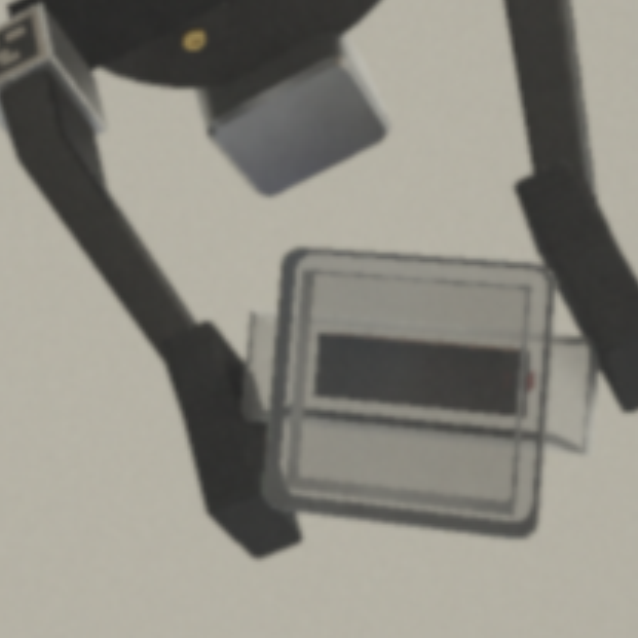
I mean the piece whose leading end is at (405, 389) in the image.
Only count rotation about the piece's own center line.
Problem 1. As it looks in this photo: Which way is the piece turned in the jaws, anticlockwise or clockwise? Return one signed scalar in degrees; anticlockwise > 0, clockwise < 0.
-28

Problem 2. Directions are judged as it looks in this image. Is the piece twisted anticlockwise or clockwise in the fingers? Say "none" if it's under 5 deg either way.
Clockwise

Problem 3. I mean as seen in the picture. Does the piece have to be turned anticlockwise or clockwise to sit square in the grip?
Anticlockwise

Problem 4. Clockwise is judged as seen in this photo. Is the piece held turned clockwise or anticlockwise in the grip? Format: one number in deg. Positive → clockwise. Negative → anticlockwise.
28
